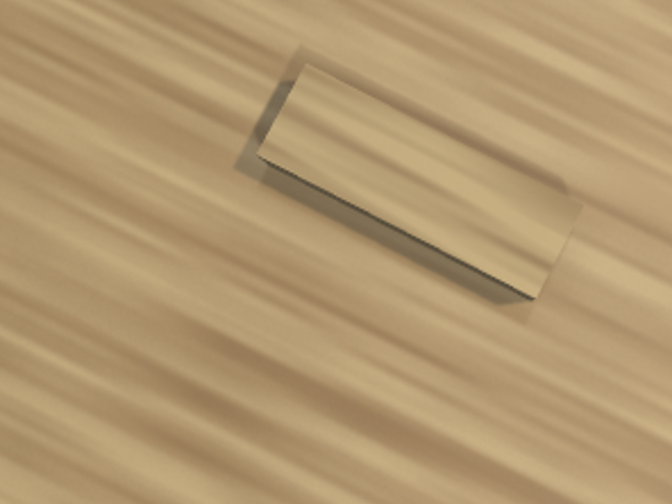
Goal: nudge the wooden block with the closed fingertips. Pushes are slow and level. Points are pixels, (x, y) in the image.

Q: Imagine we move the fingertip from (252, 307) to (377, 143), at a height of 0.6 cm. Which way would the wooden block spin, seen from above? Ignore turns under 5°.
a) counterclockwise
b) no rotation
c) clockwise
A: c
